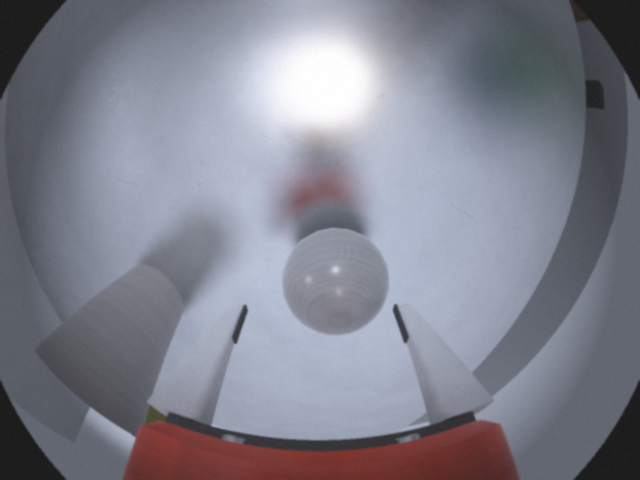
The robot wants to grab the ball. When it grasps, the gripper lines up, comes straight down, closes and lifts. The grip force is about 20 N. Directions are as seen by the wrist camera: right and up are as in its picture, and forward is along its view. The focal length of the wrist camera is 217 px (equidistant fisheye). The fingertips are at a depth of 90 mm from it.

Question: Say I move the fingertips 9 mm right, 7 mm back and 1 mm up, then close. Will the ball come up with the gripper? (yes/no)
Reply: no
